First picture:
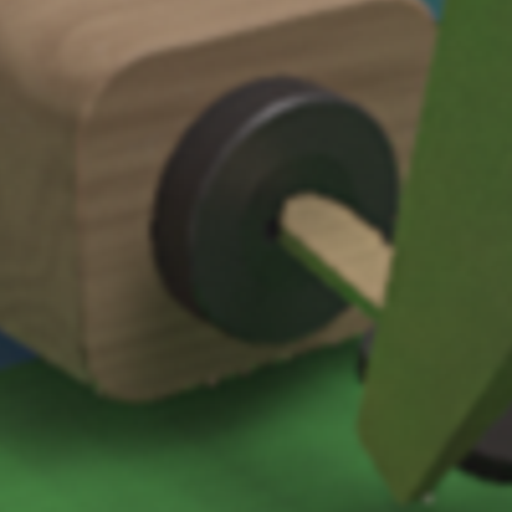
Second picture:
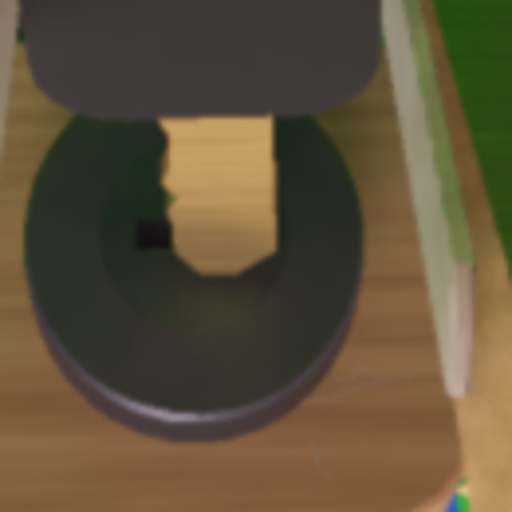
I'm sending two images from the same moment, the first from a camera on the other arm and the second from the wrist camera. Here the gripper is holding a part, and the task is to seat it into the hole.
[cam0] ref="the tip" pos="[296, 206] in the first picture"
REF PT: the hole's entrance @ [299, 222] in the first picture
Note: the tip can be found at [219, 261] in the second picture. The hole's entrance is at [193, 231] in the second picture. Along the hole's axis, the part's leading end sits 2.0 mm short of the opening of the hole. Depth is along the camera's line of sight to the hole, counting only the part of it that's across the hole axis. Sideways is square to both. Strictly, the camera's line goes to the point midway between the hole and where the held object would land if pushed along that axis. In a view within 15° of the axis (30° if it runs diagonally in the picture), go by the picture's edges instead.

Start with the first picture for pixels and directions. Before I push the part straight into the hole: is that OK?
No. Tilt the part's rear end 9.9° toward the top of the picture and 9.6° toward the viewer, pivoting on its tip. Move the part 1.3 mm toward the bottom of the picture and 3.1 mm away from the viewer. Then slide it straight in.
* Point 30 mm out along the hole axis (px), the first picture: [490, 323]
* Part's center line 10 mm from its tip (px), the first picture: [359, 259]
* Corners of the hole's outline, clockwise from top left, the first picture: [262, 222], [335, 201], [335, 222], [262, 243]
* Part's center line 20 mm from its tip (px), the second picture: [207, 103]
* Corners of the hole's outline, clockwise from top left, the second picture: [135, 218], [250, 214], [252, 245], [136, 249]
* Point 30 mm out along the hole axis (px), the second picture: [193, 83]
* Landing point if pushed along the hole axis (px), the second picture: [218, 269]
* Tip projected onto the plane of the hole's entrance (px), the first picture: [284, 200]
